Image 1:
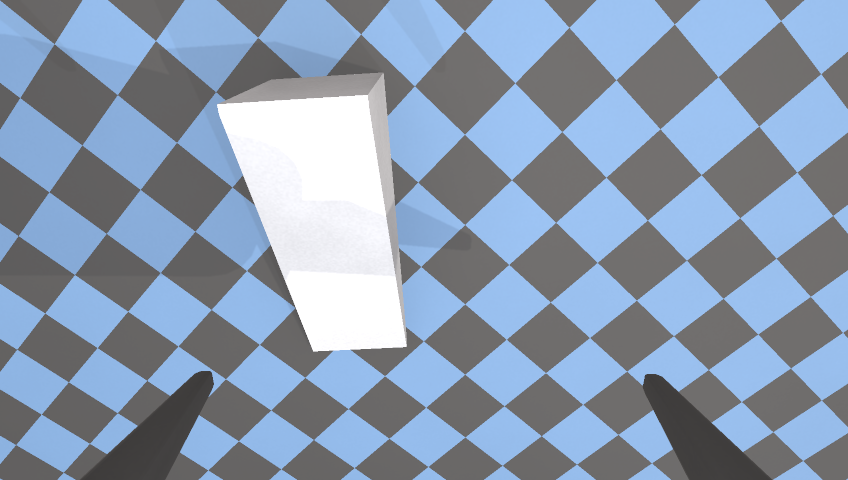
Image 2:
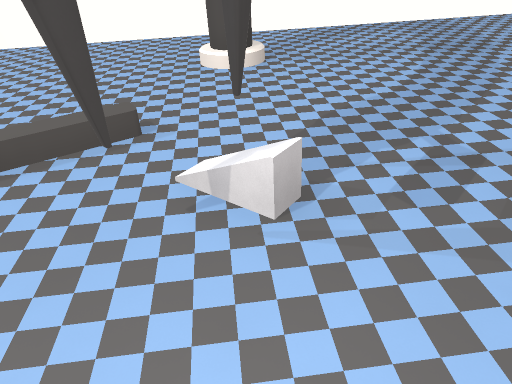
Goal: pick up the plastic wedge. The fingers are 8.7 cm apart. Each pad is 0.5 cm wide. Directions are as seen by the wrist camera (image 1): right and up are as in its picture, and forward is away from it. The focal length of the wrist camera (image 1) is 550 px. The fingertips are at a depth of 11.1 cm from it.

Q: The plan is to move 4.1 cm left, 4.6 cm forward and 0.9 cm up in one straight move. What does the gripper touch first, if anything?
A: Nothing

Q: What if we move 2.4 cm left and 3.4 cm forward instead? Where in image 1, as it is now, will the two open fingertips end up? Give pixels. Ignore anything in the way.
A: (171, 346) and (501, 348)

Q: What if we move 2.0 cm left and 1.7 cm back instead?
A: (57, 403) and (564, 407)
